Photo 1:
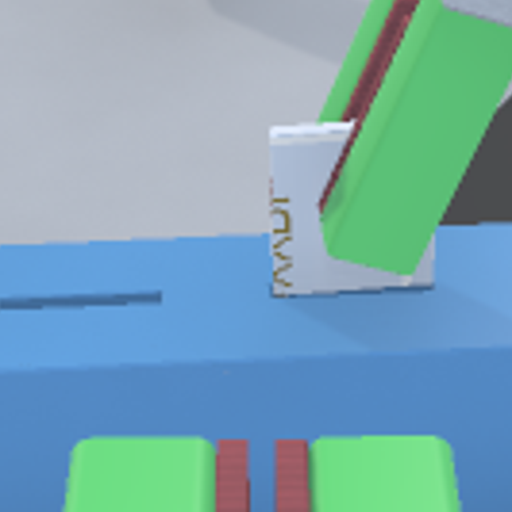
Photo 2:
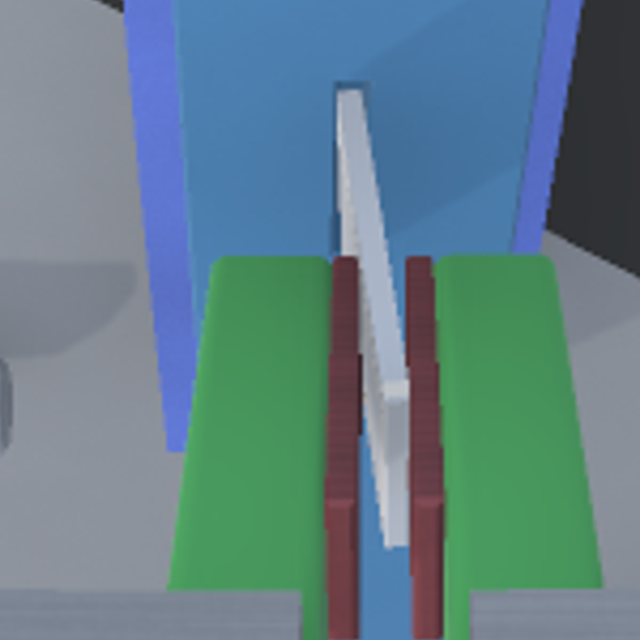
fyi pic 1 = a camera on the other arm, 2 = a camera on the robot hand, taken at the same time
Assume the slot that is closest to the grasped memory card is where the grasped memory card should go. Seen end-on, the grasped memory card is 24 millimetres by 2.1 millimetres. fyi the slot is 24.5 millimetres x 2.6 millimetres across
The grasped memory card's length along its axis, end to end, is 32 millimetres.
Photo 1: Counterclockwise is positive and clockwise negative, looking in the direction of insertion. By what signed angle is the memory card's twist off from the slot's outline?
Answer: +2°
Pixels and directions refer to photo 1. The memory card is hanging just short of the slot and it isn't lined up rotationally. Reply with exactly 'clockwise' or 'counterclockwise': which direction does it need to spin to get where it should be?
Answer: clockwise
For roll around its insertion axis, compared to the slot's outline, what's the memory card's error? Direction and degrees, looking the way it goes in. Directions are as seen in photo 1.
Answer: Counterclockwise 2°
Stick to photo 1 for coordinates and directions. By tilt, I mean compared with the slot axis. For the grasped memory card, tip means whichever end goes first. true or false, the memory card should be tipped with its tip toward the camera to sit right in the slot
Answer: true
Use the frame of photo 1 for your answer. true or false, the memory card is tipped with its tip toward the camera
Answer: false
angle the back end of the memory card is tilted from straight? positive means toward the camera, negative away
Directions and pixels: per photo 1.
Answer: +7°
